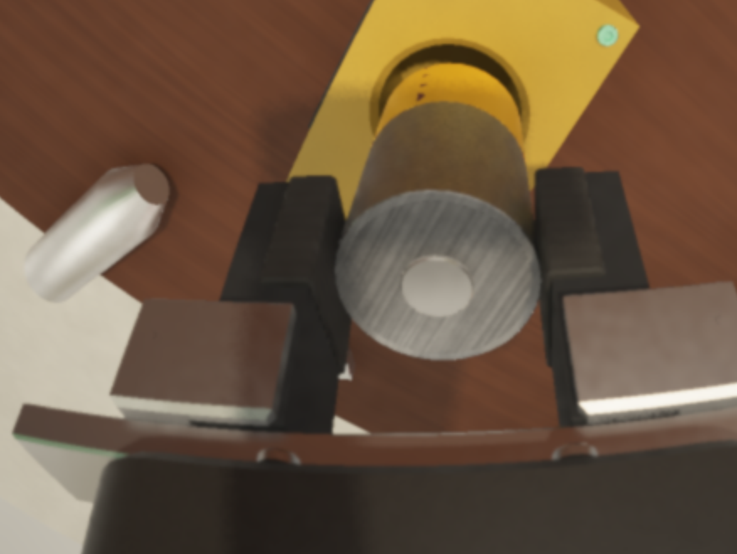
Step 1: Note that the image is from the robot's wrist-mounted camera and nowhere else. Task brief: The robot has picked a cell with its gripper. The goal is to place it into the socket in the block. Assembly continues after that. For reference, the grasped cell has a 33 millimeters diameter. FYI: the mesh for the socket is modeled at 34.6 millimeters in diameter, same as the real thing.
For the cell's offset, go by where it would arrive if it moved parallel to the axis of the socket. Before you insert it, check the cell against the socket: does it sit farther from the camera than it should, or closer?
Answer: Farther
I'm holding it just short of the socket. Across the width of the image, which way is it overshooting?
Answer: To the right.
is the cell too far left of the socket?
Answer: no
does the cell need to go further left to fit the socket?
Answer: yes
